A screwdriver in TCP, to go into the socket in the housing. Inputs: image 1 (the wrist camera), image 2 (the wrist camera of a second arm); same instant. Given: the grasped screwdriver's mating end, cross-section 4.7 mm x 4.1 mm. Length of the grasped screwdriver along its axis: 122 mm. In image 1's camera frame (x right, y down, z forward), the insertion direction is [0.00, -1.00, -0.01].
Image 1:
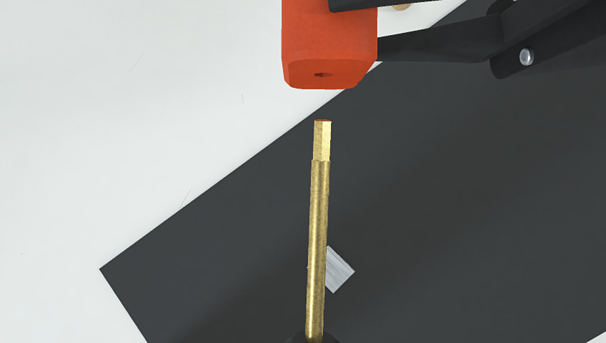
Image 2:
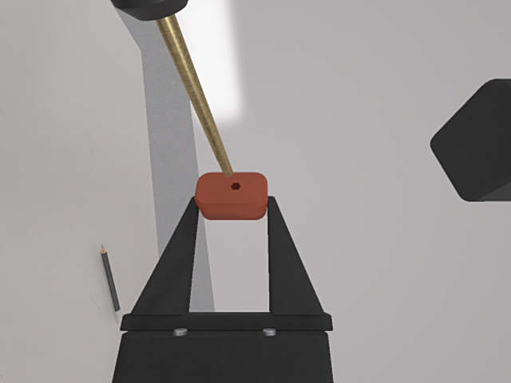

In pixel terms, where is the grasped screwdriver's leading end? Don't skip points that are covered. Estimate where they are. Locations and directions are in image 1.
(322, 119)

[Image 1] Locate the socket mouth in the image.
(323, 74)

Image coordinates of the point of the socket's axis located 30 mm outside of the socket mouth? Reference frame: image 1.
(322, 199)

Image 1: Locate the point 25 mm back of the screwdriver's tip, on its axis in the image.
(318, 218)

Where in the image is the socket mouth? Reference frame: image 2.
(235, 186)

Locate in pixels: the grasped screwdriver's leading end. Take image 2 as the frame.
(228, 173)

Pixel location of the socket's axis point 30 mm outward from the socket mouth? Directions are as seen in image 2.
(229, 142)

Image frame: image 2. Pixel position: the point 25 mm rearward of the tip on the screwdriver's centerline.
(210, 129)

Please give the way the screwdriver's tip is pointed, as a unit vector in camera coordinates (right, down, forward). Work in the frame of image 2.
[0.14, 0.54, 0.83]

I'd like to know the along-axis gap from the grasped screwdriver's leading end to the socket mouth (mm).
11 mm

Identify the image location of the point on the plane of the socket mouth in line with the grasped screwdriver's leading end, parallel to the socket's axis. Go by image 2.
(230, 186)

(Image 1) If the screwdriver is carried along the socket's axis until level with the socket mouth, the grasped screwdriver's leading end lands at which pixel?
(322, 77)

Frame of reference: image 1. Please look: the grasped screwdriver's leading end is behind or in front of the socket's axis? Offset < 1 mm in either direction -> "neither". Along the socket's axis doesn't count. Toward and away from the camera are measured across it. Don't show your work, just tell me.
Behind

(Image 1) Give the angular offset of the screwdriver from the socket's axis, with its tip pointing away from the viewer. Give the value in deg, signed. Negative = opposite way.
-8

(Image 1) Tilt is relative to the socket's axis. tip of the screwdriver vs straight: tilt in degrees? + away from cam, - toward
-8°

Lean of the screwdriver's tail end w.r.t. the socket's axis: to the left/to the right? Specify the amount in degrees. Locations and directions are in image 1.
Left, 2°

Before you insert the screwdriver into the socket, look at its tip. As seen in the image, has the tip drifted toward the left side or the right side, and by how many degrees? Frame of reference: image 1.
The right side, 2 degrees

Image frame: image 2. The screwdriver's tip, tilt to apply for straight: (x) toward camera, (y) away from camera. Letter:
y

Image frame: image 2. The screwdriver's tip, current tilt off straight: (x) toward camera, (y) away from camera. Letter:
x
